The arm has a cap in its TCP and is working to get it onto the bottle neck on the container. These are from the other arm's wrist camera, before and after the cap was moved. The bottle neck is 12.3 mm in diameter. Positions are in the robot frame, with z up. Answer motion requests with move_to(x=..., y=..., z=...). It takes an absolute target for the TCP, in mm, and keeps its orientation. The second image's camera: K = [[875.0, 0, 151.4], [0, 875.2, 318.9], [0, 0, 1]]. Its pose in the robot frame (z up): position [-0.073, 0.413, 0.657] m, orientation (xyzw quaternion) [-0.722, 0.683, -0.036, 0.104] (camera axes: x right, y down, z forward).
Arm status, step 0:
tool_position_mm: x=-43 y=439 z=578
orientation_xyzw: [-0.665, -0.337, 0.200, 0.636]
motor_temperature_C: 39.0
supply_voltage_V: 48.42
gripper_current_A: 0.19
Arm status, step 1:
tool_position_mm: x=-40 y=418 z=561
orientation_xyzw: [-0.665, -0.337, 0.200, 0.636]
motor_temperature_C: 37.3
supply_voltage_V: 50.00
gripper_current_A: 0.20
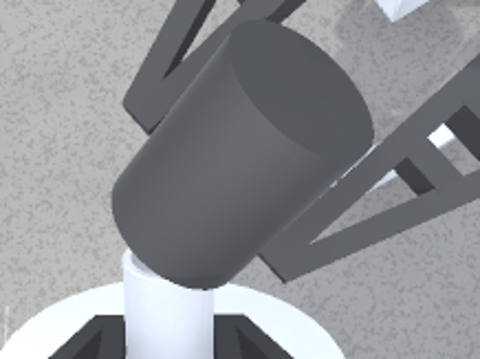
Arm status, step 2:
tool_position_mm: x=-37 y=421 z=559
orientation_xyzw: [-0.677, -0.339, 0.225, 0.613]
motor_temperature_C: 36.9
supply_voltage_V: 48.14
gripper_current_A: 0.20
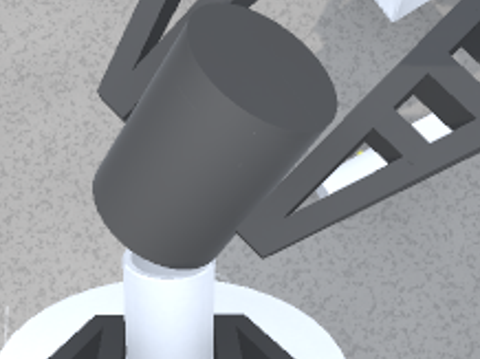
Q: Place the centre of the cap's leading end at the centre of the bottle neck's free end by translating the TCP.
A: move_to(x=-41, y=420, z=553)
